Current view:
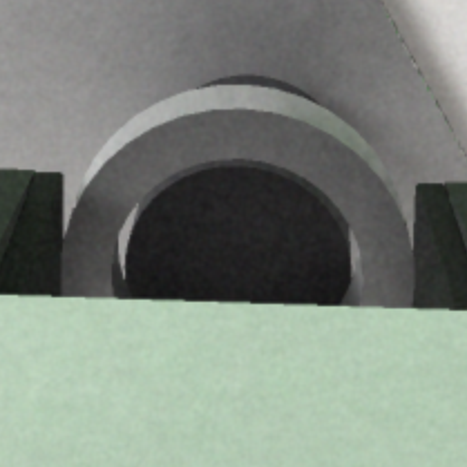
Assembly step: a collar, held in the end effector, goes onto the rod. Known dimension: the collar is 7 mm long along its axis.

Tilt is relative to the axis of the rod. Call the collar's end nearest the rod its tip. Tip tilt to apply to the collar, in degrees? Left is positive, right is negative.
-2°

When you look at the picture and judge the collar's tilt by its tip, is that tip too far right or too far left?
The tip is too far left.

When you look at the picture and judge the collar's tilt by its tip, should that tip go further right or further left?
The tip should go further right.

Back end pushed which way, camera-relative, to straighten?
Away from the camera.

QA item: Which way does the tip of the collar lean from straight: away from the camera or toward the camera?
The tip leans 2° away from the camera.

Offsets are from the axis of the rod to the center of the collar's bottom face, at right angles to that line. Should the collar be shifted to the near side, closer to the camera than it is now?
No

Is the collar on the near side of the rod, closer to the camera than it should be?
Yes

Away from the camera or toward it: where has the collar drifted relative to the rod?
Toward it
